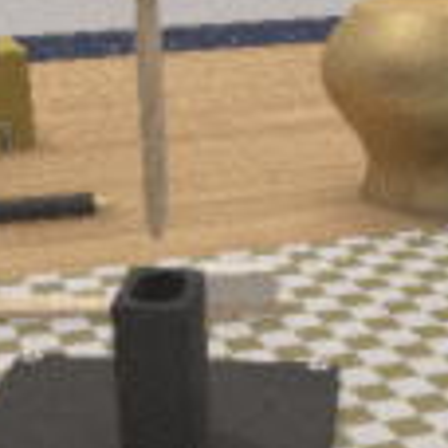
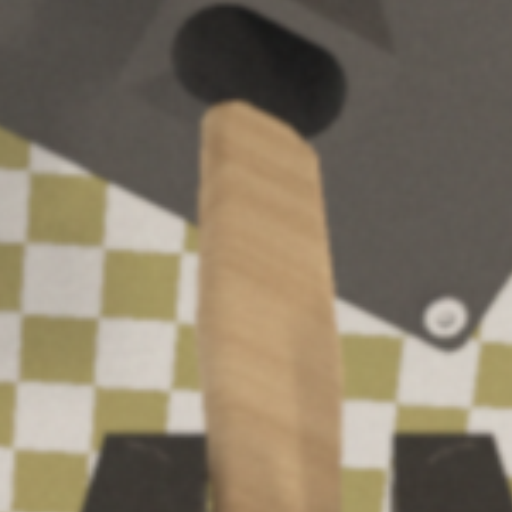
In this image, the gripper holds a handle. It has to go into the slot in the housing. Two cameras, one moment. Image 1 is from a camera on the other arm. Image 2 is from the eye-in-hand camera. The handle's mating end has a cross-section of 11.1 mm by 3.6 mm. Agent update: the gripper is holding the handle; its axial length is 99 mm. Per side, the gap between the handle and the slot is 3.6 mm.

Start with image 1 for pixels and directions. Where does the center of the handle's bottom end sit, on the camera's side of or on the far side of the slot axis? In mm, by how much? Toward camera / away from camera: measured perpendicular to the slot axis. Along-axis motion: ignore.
0.1 mm to the camera's side
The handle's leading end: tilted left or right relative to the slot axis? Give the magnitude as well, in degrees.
0°
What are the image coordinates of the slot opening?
[158, 286]
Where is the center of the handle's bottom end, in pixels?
[158, 234]
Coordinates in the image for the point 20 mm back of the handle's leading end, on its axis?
[153, 135]
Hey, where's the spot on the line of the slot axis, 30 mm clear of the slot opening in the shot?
[151, 141]
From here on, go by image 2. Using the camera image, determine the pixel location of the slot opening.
[259, 73]
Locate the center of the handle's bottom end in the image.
[259, 124]
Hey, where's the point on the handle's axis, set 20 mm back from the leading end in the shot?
[264, 230]
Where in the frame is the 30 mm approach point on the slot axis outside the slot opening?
[267, 219]
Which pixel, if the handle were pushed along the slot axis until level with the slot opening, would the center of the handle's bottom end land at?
[257, 77]
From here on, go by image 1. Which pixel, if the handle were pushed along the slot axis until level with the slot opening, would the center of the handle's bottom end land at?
[161, 286]
